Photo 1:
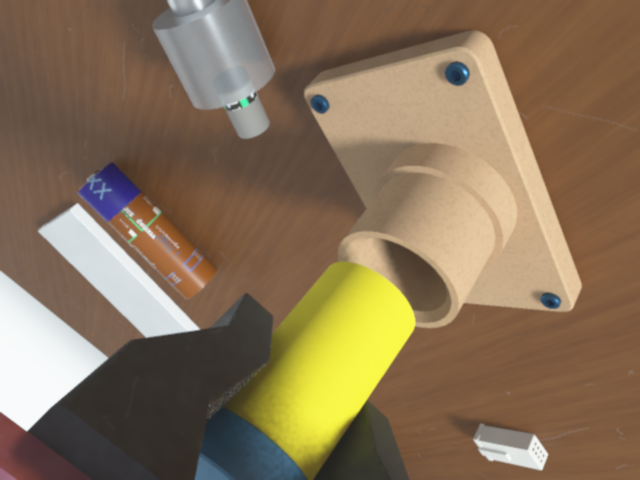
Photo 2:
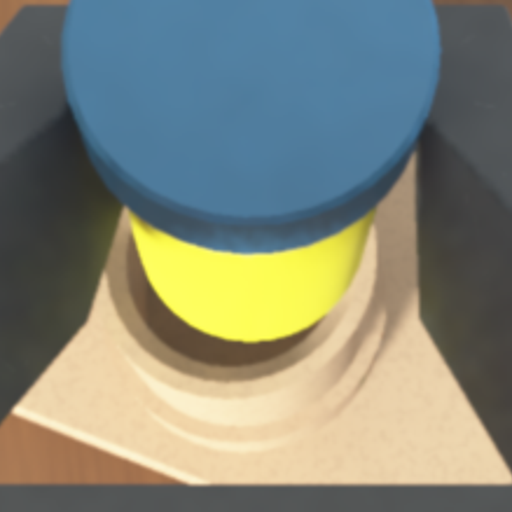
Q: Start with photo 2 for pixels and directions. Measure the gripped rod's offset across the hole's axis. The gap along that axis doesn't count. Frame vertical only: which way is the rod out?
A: Toward the top
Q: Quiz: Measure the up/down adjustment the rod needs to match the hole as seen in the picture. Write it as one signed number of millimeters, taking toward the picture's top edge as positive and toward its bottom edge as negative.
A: -0.8 mm
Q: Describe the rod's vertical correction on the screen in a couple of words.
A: Move it down
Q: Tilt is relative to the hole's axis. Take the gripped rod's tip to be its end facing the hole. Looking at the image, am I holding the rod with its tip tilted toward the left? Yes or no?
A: Yes
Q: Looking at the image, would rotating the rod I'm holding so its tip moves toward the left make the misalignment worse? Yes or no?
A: Yes
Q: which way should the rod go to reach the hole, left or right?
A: left
